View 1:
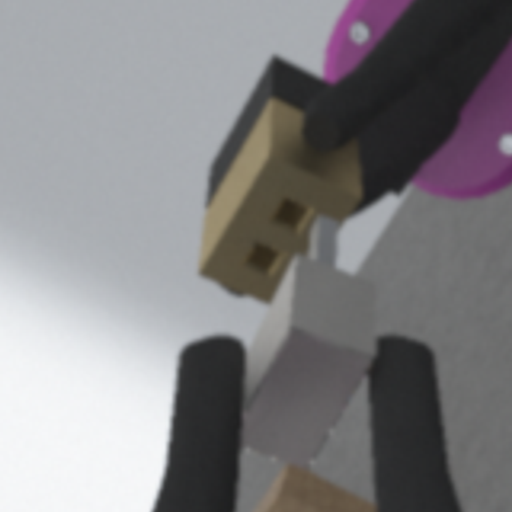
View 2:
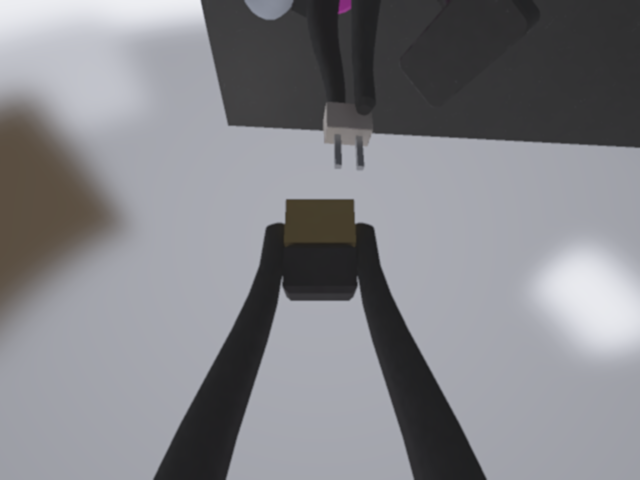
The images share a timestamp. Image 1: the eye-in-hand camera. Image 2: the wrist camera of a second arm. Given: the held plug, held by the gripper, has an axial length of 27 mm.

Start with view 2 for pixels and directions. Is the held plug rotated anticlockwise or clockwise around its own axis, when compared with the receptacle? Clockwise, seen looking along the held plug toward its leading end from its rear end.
Anticlockwise
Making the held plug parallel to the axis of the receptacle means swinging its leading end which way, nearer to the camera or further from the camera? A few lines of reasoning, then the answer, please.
Leading end at [349, 167]
20 mm back along its center line: [347, 124]
If it were straight, that would be at [347, 122]
The difference has a component of 2.2 px further from the camera
At about 1.83 px/mm, that's 2.2 / 1.83 = 1.2 mm
Its rear end leans asin(1.2 / 20) = 3° that way, so its leading end points nearer to the camera
Answer: Further
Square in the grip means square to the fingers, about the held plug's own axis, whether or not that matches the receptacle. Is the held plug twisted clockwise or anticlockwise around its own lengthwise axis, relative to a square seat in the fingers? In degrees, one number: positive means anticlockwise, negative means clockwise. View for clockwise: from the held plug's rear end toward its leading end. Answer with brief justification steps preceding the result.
Across its leading end, its midline runs from [334, 166] to [363, 168]
Square in the fingers, that would run from [336, 163] to [361, 171]
So it's rolled about 23° clockwise
Answer: -23
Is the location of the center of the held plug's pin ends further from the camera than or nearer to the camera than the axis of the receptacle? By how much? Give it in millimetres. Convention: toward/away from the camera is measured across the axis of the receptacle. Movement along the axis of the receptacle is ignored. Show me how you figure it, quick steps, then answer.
View 2: leading end at [349, 167], receptacle at [319, 208]
View 1: leading end at [311, 253], receptacle at [277, 237]
Let g be the gap along the axis, d the offset away from view 2's camera, and s the offset to the right in view 2
s ≈ 10.4 mm
In view 2 it looks 14.5 mm out along the axis: 0.89 g - 0.46 d + 0.02 s = 14.5
In view 1 it looks 4.1 mm across the axis (right is positive): -0.87 d + 0.49 s = 4.1
Solving: g = 16.7 mm, d = 1.1 mm
Answer: Further, 1.1 mm
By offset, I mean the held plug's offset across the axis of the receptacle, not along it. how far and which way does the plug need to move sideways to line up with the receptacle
10.4 mm left
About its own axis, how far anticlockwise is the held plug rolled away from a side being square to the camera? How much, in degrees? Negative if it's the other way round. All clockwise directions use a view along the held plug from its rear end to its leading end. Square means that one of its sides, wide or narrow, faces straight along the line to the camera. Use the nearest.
+12
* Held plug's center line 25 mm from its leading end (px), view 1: [299, 393]
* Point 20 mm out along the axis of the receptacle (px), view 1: [274, 333]
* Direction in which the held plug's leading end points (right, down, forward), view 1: [0.06, -0.65, 0.76]
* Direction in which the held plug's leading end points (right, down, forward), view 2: [0.00, 0.90, -0.44]
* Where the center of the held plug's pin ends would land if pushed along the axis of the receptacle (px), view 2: [351, 209]
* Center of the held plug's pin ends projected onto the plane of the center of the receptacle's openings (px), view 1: [310, 176]
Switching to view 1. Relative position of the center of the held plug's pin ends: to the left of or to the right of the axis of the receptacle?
Right
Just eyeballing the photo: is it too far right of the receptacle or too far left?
It's too far right.
